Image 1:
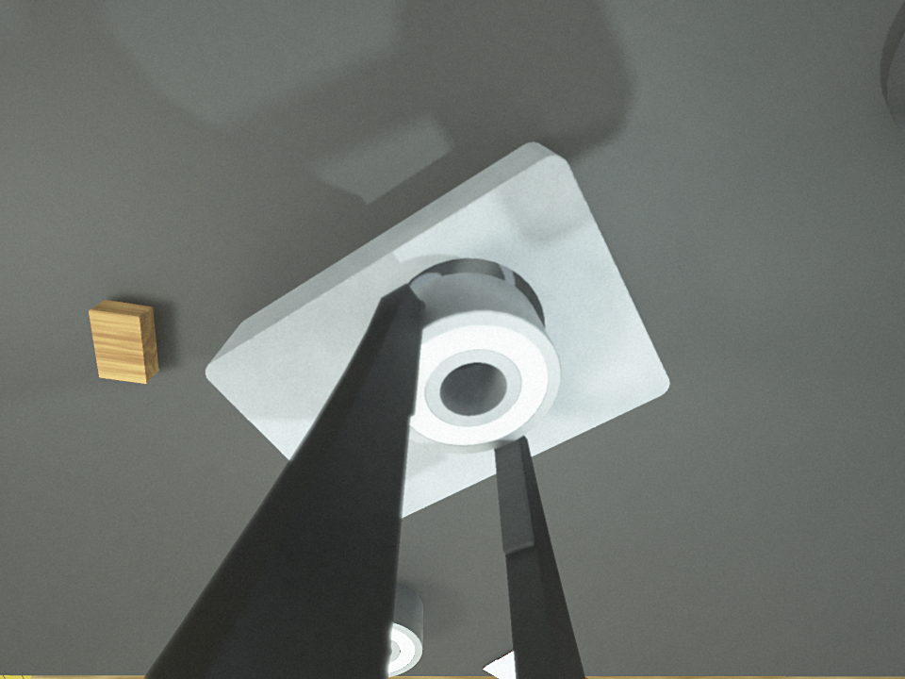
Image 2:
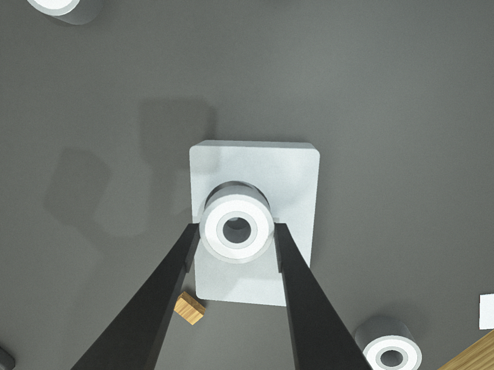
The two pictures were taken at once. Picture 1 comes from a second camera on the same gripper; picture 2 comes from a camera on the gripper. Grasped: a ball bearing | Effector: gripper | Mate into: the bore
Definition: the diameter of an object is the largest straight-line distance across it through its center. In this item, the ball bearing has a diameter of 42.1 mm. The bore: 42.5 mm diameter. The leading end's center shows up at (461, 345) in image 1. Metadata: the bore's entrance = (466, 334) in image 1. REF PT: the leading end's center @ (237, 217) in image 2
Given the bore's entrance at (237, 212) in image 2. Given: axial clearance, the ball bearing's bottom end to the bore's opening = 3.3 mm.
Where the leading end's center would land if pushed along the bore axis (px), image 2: (238, 215)
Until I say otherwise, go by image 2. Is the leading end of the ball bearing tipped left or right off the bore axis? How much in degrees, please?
Left, 6°
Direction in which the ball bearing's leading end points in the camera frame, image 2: [-0.02, -0.25, 0.97]
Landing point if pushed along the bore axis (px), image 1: (461, 339)
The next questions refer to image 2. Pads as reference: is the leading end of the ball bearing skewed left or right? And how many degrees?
Left, 2°
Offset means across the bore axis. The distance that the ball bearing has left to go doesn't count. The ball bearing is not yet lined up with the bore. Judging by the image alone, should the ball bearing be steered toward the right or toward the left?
Toward the left
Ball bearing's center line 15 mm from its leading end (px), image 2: (237, 227)
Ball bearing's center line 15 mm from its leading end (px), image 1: (471, 380)
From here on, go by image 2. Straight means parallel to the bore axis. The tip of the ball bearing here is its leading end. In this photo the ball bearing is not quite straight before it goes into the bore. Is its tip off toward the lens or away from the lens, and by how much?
Away from the lens, 4°
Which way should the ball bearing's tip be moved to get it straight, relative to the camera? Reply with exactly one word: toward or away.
toward
